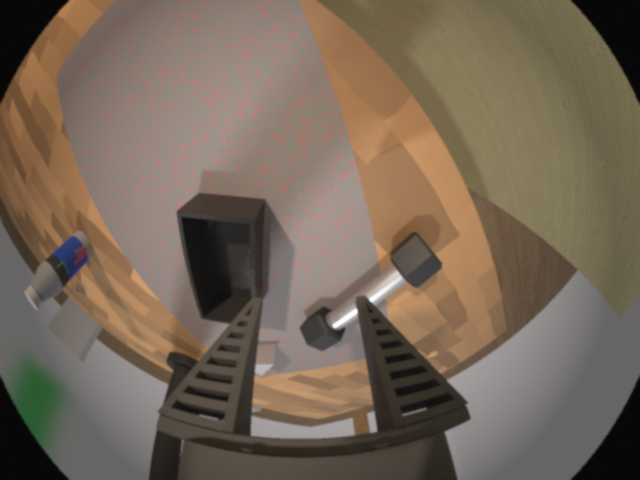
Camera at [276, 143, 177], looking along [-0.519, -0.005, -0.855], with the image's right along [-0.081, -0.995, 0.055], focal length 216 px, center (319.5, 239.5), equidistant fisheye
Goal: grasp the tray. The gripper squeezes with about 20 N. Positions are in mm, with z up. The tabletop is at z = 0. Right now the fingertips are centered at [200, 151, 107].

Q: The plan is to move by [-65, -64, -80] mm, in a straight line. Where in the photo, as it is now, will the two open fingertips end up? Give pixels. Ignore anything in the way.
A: [358, 278] and [401, 276]

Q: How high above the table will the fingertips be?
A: 26 mm

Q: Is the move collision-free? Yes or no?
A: No

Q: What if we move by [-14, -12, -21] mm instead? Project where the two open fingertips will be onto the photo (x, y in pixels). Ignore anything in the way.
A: [293, 289] and [368, 286]

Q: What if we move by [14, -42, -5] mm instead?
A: [347, 263] and [433, 259]

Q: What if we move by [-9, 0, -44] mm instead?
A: [275, 261] and [343, 260]

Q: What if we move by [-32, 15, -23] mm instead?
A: [258, 309] and [326, 309]
